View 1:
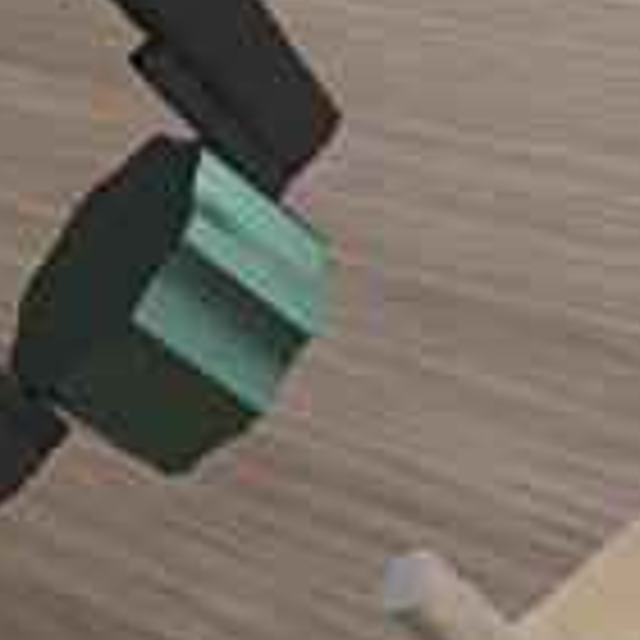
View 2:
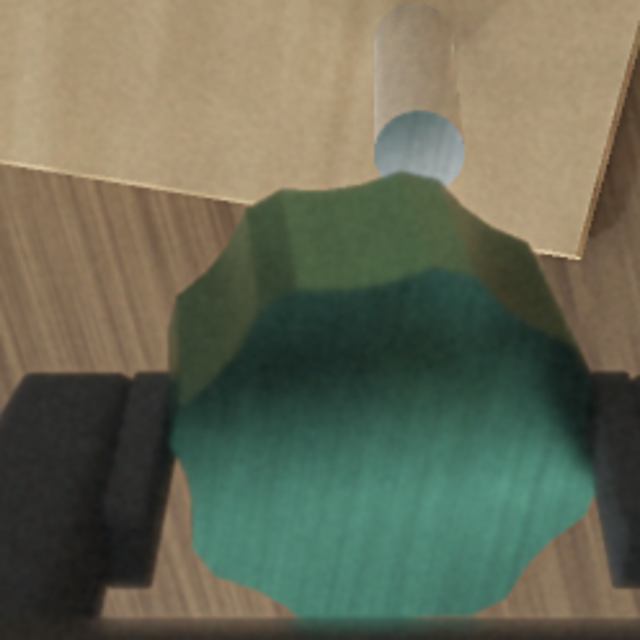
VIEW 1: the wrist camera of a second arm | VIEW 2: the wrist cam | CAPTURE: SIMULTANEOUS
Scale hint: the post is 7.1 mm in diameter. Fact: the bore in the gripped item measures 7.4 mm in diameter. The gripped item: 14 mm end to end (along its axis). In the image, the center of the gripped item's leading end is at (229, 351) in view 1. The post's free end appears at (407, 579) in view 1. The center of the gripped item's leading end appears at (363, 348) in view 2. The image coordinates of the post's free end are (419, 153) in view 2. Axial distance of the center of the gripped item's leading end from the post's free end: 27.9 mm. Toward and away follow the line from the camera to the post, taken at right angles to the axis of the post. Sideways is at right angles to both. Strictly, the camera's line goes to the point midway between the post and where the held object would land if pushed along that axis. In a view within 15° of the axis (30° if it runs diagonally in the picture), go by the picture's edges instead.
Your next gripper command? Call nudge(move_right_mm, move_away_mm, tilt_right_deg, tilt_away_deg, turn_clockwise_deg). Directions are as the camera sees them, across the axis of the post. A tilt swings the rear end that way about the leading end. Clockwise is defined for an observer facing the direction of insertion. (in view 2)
nudge(4.1, -1.8, -7, 0, 0)
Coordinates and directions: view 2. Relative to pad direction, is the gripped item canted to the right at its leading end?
No
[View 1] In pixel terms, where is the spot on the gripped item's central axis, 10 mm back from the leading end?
(137, 285)
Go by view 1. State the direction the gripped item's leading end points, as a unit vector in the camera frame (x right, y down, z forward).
[0.67, 0.43, 0.60]
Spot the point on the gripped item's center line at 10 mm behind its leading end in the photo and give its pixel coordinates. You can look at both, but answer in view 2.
(382, 429)
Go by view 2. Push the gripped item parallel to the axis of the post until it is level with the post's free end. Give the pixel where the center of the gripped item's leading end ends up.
(366, 175)
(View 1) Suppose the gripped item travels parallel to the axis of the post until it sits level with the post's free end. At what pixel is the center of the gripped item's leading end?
(428, 540)
